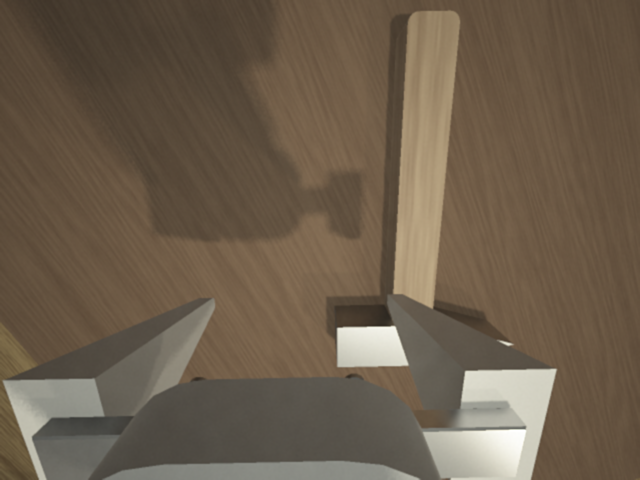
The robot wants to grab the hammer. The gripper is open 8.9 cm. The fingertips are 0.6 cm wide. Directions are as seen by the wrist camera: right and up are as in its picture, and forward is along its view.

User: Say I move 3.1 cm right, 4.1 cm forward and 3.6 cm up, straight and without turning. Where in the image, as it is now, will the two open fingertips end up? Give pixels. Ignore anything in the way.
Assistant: [284, 234] and [418, 232]

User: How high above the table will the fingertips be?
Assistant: 1.4 cm

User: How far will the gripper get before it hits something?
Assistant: About 5.2 cm

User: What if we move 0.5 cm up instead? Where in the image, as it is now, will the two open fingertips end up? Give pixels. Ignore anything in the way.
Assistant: [214, 292] and [387, 288]

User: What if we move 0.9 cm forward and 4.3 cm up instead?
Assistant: [220, 219] and [383, 216]
